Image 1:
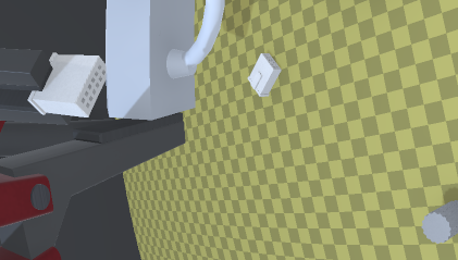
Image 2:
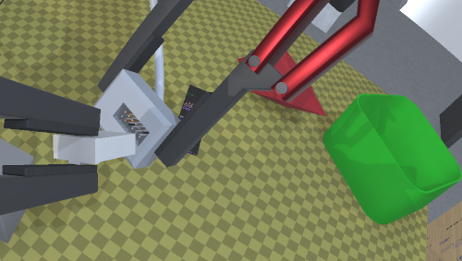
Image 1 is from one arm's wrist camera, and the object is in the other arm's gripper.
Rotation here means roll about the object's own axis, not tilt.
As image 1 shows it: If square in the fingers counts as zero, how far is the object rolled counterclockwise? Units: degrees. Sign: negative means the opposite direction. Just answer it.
3

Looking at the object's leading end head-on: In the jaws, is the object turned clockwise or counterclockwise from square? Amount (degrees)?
Counterclockwise, 3°

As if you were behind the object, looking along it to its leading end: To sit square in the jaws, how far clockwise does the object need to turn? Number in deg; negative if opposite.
-3
